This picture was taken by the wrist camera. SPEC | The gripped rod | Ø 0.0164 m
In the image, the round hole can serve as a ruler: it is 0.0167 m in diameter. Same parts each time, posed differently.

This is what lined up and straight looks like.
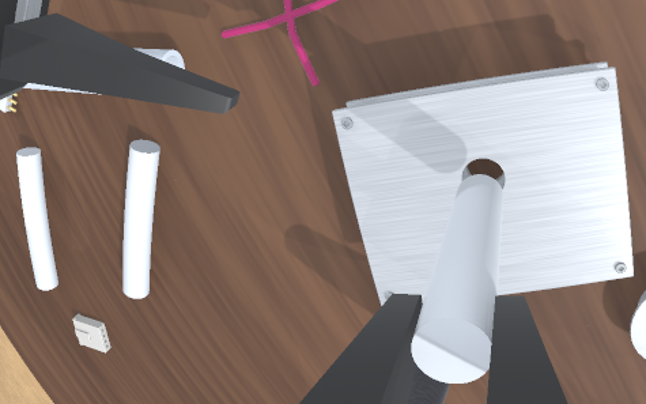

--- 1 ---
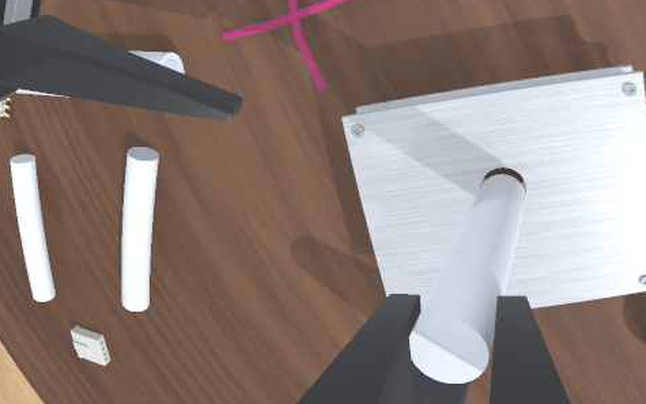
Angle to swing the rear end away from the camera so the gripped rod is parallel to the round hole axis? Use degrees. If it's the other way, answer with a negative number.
-1

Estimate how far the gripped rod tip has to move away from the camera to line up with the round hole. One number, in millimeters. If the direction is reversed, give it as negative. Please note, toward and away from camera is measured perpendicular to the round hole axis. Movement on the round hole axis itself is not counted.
0.1
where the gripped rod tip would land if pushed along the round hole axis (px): [503, 189]
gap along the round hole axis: 7.7 mm

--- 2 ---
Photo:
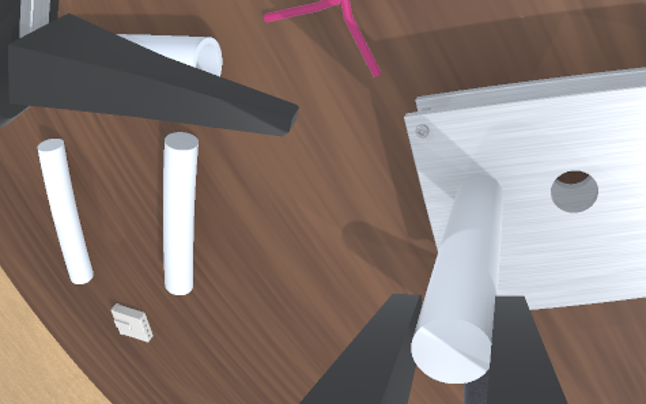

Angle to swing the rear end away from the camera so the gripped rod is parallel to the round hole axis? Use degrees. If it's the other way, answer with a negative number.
9

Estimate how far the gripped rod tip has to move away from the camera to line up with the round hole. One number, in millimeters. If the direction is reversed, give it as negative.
-2.6
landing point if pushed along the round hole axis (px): [480, 194]
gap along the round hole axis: 2.0 mm
